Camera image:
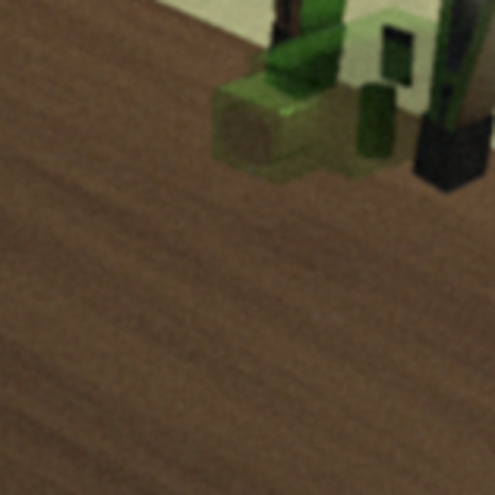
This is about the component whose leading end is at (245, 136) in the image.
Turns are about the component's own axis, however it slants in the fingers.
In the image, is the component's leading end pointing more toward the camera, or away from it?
toward
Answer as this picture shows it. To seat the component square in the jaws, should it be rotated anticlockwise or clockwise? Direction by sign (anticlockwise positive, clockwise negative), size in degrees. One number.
-10
